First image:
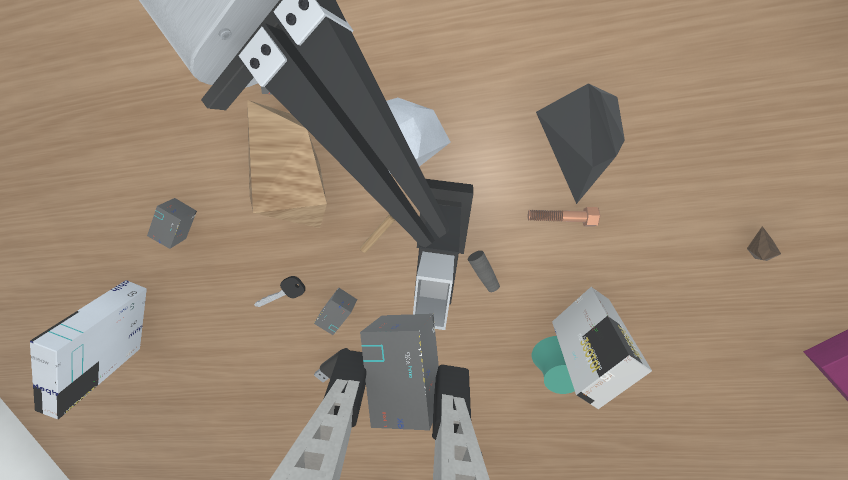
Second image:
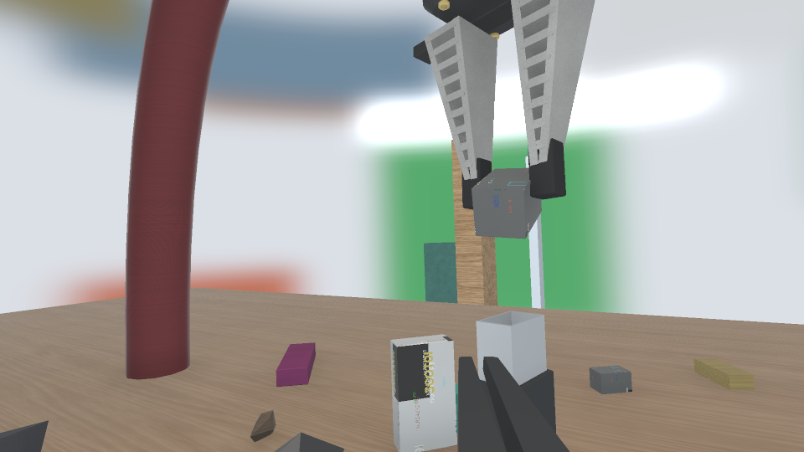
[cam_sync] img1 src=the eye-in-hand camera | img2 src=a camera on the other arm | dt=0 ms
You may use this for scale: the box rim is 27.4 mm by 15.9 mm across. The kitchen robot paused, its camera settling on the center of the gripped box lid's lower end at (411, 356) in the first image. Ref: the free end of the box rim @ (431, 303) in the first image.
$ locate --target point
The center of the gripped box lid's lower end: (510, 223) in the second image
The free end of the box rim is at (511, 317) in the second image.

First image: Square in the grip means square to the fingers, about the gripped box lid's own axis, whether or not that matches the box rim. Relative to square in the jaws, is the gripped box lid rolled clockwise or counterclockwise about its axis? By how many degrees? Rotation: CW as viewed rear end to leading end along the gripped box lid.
Counterclockwise, 15°
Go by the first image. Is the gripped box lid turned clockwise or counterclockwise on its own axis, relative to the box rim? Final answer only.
Counterclockwise
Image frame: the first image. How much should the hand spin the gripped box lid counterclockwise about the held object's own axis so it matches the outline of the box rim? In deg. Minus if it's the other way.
-15
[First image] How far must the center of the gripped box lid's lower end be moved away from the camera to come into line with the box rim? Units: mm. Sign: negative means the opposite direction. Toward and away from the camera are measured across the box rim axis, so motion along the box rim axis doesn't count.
4
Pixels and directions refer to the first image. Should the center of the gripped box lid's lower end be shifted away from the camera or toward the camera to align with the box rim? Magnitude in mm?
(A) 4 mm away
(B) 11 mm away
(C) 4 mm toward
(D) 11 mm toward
A
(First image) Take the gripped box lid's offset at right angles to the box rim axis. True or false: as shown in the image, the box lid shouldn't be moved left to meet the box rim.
True
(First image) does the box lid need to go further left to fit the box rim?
no
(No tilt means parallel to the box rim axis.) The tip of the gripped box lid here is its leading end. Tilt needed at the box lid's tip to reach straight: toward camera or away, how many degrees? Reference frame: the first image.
Toward, 19°
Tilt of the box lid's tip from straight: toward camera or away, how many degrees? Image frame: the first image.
Away, 19°
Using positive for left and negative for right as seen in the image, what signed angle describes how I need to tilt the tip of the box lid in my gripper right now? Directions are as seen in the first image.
11°
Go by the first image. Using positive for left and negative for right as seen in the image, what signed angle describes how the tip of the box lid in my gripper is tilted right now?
-11°
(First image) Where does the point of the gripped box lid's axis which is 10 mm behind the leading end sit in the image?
(403, 368)
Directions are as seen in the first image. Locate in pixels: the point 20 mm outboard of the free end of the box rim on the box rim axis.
(427, 332)
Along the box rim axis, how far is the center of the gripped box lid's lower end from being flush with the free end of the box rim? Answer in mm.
39 mm
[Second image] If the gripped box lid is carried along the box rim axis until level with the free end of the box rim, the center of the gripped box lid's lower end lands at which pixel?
(514, 320)
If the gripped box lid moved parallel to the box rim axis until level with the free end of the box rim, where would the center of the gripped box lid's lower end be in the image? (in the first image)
(423, 294)
